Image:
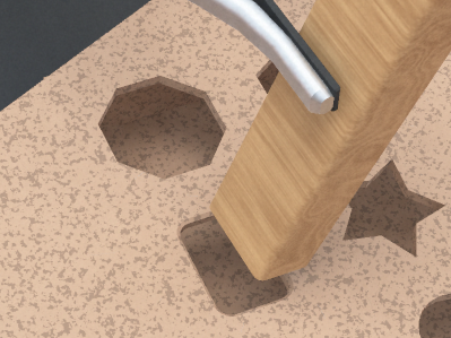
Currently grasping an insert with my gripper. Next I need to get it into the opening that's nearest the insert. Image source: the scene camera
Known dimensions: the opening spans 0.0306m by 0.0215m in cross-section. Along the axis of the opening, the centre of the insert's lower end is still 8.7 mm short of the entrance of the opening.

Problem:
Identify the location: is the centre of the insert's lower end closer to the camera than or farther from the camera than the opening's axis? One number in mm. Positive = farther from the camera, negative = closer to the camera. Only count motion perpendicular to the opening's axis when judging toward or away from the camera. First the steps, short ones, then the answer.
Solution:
Tip at (258, 234), opening at (234, 258)
Gap along the axis ≈ 8.7 mm
Pushed straight in, it lands at (252, 251)
Its miss has a component of 12.3 px farther from the camera
Scale that way ≈ 3.08 px/mm
Offset = 12.3 / 3.08 = 4.0 mm
Answer: 4.0

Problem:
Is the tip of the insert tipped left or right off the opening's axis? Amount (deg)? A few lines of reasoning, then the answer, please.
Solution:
Tip at (258, 234)
50 mm back along its center line: (333, 107)
If it were straight, that would be at (297, 118)
The difference has a component of 31.0 px right
At about 4.37 px/mm, that's 31.0 / 4.37 = 7.1 mm
Its top leans asin(7.1 / 50) = 8° that way, so its tip points left
Answer: left, 8 degrees

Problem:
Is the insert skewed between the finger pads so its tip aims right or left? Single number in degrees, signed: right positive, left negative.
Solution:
-22

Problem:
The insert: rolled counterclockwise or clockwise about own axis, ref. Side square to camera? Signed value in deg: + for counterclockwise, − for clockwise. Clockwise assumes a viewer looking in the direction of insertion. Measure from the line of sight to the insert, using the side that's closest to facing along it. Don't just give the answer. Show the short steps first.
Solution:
Across its tip, its midline runs from (233, 196) to (284, 273)
Square to the camera, that would run from (214, 209) to (302, 259)
So it's rolled about 34° clockwise
Answer: -34

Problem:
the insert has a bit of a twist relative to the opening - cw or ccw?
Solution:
ccw

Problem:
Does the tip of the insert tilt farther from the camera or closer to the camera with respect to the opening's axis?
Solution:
closer

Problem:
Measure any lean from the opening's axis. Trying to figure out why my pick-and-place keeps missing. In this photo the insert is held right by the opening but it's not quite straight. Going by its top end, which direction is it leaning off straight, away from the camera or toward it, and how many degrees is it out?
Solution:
Away from the camera, 8°

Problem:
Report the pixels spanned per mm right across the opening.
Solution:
3.7

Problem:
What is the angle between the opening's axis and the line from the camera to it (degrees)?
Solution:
33 degrees

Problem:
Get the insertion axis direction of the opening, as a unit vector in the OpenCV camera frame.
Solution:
[-0.05, 0.48, 0.87]
